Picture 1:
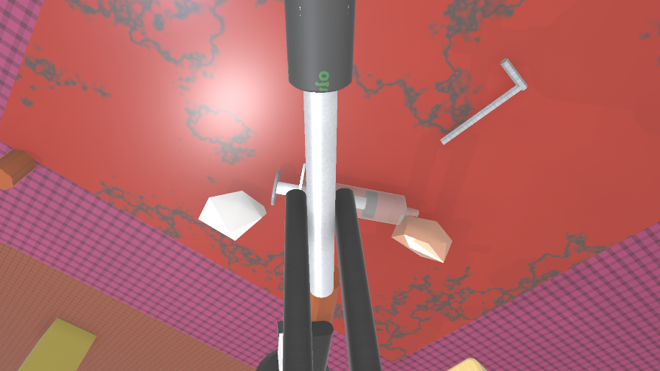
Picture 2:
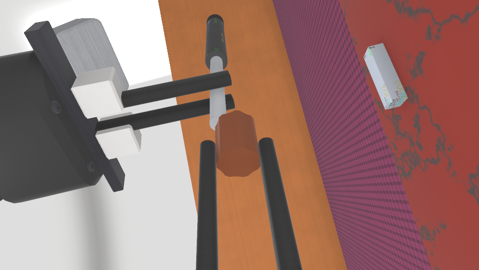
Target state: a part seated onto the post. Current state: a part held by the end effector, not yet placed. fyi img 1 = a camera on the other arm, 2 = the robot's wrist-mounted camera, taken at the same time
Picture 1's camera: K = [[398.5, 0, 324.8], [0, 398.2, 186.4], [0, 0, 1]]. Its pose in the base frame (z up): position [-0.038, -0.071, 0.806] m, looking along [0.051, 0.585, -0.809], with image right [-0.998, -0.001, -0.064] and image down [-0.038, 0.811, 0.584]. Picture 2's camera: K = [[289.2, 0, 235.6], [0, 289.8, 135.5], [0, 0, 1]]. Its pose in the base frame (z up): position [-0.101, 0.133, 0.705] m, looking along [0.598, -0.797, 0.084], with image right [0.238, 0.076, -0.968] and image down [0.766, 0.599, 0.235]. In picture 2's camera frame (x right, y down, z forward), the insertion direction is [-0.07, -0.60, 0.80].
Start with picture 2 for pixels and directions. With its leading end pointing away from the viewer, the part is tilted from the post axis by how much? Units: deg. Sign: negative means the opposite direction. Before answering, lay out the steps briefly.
If it were straight, the part would be seen about 35° from end-on
It's seen about 42° from end-on
Its back end leans 42 - 35 = 7° away from the viewer, so its leading end points toward the viewer
Final answer: -7
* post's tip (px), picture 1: (321, 288)
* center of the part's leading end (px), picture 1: (316, 273)
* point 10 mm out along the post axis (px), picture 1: (321, 308)
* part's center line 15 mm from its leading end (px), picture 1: (312, 303)
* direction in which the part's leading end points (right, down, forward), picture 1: [0.12, -0.82, -0.56]
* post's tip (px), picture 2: (218, 123)
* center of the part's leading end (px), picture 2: (235, 125)
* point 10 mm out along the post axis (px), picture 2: (218, 137)
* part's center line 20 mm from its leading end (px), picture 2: (238, 160)
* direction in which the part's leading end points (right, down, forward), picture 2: [-0.07, -0.69, 0.72]
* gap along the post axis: 1.0 mm
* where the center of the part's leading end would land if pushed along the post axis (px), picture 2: (235, 124)
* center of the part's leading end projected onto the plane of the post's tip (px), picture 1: (316, 271)
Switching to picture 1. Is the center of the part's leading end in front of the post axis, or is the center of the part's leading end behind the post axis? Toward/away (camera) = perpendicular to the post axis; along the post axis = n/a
behind
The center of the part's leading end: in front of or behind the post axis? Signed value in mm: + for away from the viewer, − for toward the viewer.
7.1
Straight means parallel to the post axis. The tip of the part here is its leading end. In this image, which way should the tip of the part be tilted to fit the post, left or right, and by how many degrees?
Left, 7 degrees
